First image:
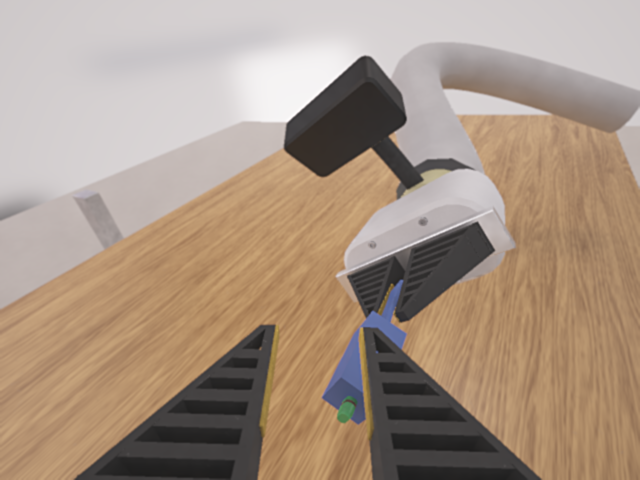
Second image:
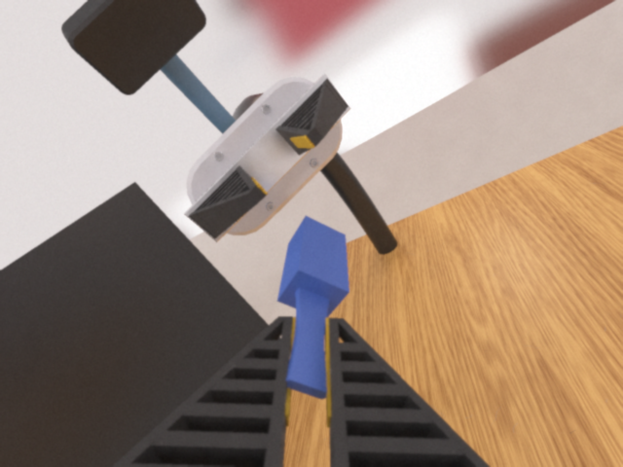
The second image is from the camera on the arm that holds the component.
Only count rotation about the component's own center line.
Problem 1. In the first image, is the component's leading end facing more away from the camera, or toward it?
Toward

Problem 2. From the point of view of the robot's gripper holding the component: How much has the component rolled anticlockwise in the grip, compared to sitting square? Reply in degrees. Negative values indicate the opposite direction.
-27.0

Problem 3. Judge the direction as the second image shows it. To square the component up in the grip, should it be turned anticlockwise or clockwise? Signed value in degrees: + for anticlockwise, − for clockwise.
27.0

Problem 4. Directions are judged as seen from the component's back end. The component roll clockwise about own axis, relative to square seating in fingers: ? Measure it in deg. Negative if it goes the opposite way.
27.0
